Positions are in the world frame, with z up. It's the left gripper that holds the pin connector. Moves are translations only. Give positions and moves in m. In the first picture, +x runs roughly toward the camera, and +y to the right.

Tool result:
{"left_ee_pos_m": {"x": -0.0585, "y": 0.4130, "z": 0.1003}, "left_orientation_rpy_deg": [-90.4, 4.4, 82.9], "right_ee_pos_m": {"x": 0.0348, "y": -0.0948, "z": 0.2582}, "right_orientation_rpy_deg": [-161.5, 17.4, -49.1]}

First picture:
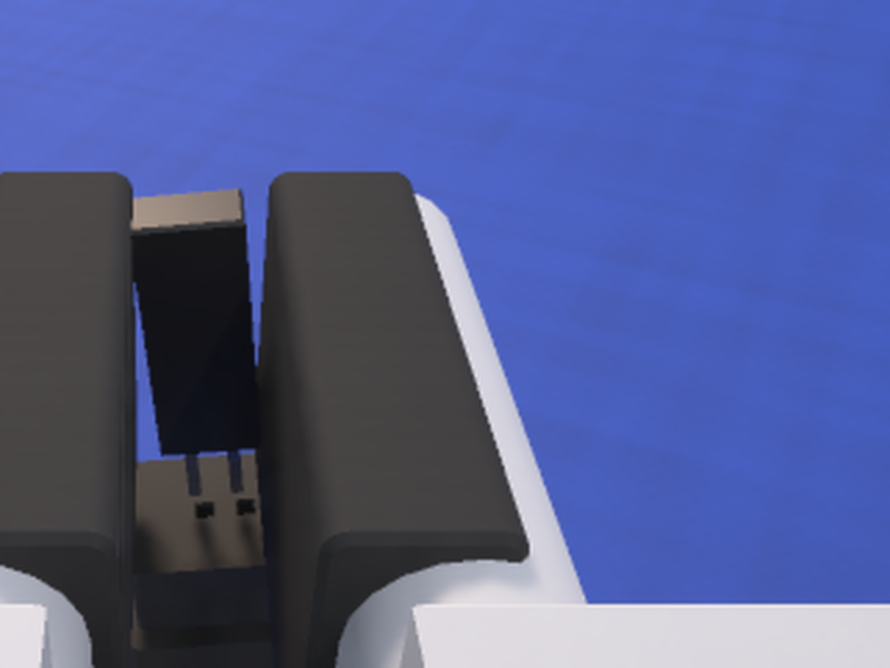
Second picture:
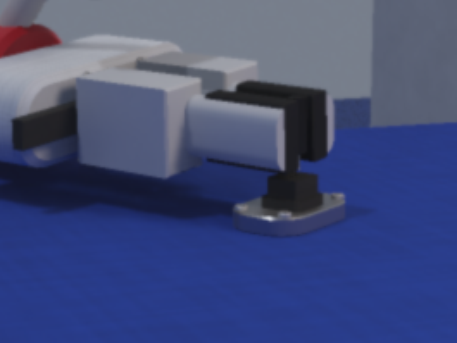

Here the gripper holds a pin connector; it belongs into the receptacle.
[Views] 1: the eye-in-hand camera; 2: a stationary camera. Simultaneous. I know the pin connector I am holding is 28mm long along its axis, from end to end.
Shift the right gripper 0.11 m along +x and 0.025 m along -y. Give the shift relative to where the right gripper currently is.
{"x": 0.1100, "y": -0.0250, "z": 0.0000}
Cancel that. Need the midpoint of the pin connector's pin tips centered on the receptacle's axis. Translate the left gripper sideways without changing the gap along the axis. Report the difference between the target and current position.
{"x": 0.0005, "y": 0.0006, "z": 0.0000}
